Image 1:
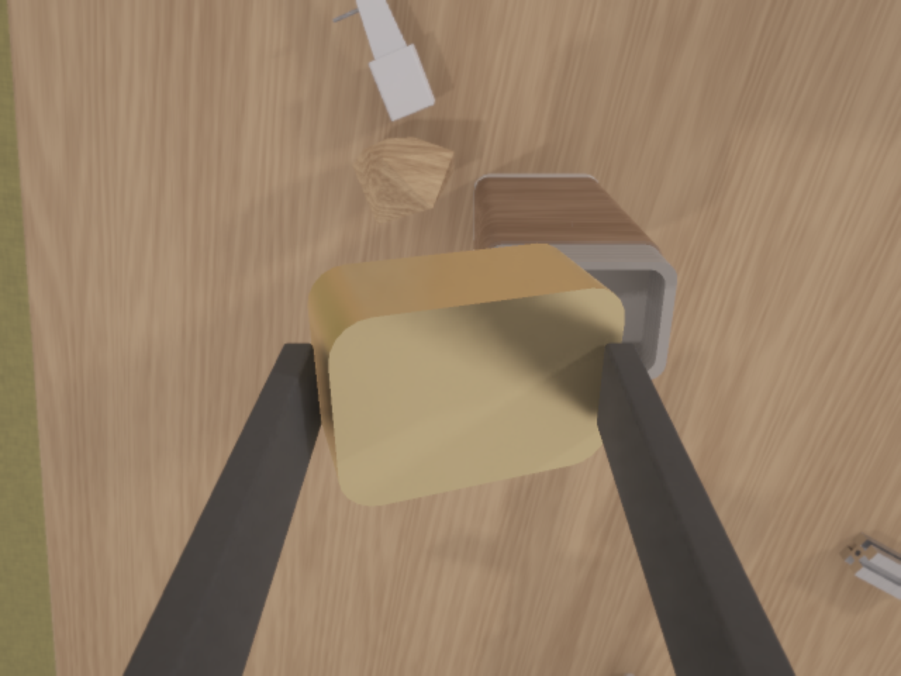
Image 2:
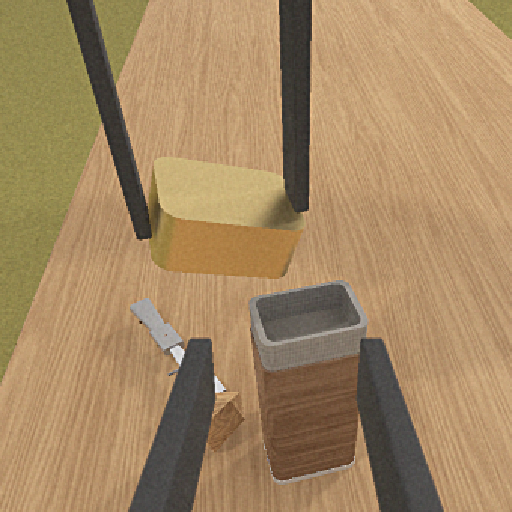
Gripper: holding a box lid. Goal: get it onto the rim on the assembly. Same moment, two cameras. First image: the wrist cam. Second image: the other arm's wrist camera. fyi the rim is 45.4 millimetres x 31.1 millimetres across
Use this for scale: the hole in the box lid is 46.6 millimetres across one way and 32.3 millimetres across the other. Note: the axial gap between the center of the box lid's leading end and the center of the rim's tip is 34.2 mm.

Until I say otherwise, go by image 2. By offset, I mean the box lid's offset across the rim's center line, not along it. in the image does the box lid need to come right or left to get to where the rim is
right

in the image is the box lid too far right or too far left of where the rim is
too far left

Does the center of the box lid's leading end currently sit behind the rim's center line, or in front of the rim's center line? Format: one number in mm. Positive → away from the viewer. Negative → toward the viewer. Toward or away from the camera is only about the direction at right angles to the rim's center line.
4.6

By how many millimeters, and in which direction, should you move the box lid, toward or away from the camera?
4.6 mm toward the camera

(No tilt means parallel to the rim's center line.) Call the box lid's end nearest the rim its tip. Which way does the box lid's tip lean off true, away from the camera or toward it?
Away

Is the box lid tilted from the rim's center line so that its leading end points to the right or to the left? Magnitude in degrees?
19° left

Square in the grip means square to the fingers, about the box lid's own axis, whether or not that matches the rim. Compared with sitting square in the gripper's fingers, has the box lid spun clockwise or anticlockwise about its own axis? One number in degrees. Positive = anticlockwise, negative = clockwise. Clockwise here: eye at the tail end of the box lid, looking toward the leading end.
-1
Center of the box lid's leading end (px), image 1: (444, 340)
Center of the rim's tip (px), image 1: (578, 323)
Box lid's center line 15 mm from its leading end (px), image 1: (469, 379)
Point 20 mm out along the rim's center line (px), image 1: (592, 357)
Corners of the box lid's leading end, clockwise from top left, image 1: (303, 268), (570, 239), (554, 398), (321, 440)
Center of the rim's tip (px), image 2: (307, 311)
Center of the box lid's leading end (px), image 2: (217, 243)
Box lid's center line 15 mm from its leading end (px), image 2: (225, 209)
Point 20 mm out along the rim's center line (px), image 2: (306, 273)
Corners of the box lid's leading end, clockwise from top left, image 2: (144, 206), (269, 220), (290, 280), (152, 270)
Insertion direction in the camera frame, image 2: [0.03, 0.68, 0.73]
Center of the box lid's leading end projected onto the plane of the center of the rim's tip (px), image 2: (227, 310)
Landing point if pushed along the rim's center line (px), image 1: (446, 283)

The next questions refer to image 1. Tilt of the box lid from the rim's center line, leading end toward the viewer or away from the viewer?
Toward

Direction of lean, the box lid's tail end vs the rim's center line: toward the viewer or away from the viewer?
Away

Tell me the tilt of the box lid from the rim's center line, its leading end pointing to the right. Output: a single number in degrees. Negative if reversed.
-17

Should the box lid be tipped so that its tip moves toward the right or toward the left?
Its tip should move toward the right.
